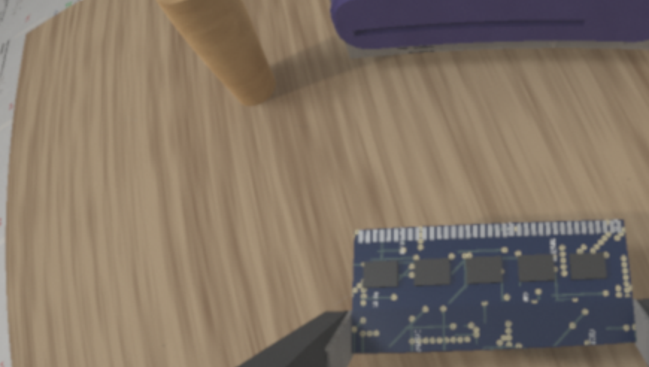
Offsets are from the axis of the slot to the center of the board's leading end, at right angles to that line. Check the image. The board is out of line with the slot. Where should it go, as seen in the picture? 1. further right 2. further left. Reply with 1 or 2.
2

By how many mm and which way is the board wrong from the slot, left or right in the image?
4.5 mm right

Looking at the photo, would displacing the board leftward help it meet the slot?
Yes

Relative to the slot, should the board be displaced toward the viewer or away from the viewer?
Toward the viewer
